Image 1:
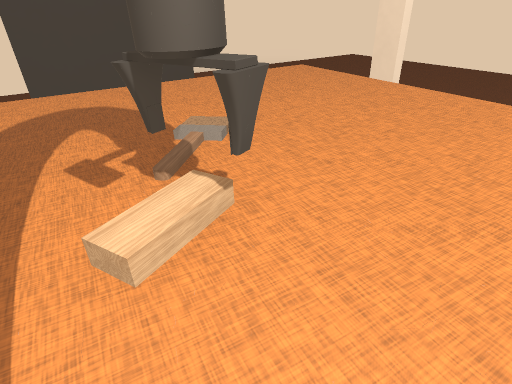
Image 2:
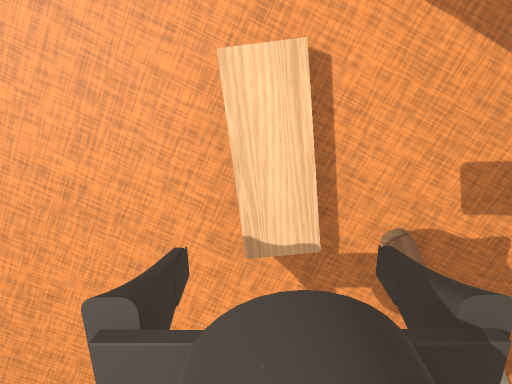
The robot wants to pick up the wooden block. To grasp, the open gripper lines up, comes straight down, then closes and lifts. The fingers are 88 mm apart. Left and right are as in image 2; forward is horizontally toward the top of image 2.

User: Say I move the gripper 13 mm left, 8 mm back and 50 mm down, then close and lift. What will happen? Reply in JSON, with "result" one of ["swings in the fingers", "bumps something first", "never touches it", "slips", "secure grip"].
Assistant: {"result": "secure grip"}

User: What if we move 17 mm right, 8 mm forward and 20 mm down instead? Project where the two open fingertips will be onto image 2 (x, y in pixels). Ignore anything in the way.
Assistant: (228, 229) and (399, 227)

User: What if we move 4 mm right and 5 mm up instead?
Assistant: (195, 267) and (390, 265)

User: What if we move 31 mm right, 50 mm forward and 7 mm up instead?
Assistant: (254, 158) and (475, 155)

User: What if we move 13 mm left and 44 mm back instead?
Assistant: (168, 338) and (342, 337)
